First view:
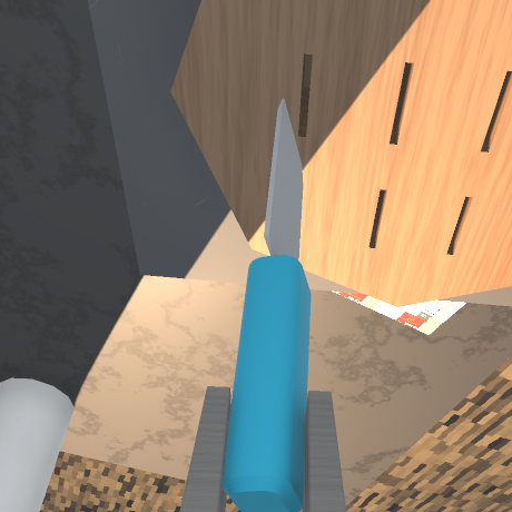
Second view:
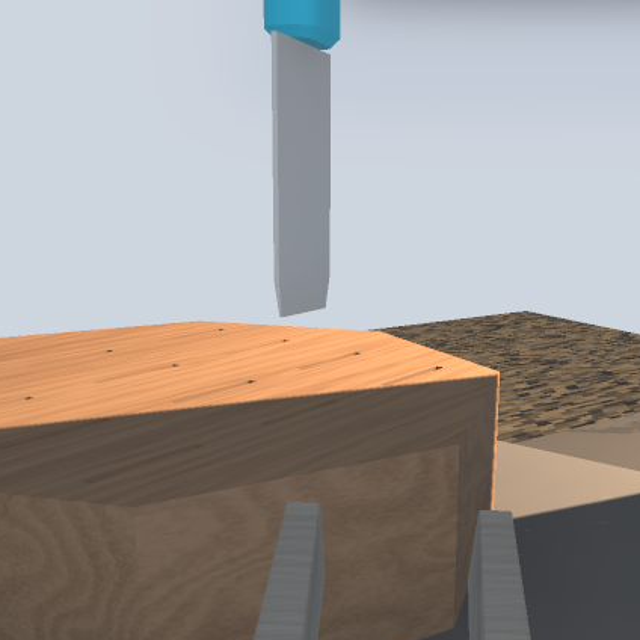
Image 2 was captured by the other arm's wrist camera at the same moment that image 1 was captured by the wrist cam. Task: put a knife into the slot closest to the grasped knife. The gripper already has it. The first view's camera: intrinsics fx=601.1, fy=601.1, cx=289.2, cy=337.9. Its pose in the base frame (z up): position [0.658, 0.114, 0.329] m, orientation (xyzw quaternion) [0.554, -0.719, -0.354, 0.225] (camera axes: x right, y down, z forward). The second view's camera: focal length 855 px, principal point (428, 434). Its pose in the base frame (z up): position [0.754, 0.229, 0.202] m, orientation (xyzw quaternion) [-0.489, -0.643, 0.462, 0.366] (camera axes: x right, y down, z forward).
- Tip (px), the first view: (292, 133)
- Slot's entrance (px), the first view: (304, 97)
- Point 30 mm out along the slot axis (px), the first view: (299, 149)
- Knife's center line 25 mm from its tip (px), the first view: (288, 187)
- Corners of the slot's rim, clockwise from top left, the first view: (303, 54), (312, 54), (306, 137), (298, 136)
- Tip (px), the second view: (303, 312)
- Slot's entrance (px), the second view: (303, 411)
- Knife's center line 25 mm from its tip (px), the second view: (303, 200)
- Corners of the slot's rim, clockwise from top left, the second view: (258, 423), (336, 398), (344, 400), (266, 425)
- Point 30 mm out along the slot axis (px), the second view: (300, 287)
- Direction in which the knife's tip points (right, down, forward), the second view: [-0.03, 0.97, 0.25]
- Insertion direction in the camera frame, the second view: [-0.02, 0.95, 0.31]
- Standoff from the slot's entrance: 24.7 mm
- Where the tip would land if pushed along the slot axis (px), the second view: (306, 414)
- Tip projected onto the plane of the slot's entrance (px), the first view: (297, 92)
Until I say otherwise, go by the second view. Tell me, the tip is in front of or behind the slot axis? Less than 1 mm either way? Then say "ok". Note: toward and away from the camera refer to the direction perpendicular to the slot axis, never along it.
In front
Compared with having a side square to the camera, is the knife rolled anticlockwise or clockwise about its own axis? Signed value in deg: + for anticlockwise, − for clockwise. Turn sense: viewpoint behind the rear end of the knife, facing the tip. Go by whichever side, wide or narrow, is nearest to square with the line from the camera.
-26.0
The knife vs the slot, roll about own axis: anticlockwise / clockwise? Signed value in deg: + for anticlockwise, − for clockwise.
16.3
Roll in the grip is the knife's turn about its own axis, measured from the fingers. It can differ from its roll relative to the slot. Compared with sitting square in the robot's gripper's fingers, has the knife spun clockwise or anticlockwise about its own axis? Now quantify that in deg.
Anticlockwise, 16.5°
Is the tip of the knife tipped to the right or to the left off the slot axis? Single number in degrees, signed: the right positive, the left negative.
-1.3
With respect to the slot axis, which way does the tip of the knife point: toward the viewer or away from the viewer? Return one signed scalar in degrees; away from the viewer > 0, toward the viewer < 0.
-3.2
